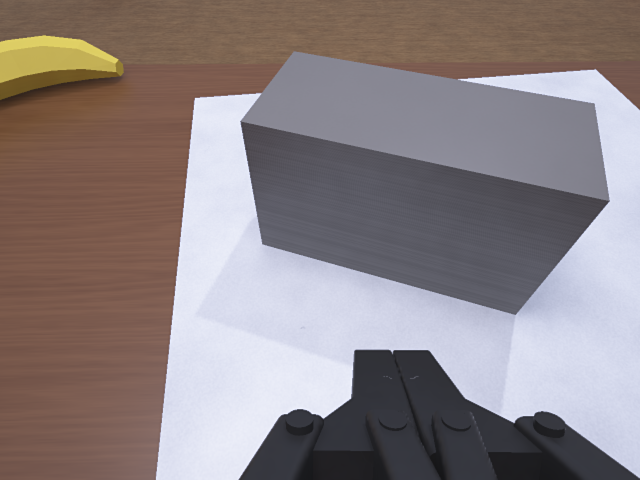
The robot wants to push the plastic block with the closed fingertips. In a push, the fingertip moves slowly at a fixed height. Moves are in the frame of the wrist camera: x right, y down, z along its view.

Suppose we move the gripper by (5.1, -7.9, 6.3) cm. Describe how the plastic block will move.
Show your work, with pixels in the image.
The push goes from (389, 394) to (489, 134).
In the image, it goes mostly up.
The center of mass is at (405, 183). Projected to the push's height, it's at (409, 164).
The push's line passes right of the center of mass.
Pushing up, right of the center of mass, turns it counterclockwise.
Answer: It slides, and turns counterclockwise by about 50° (seen from above).
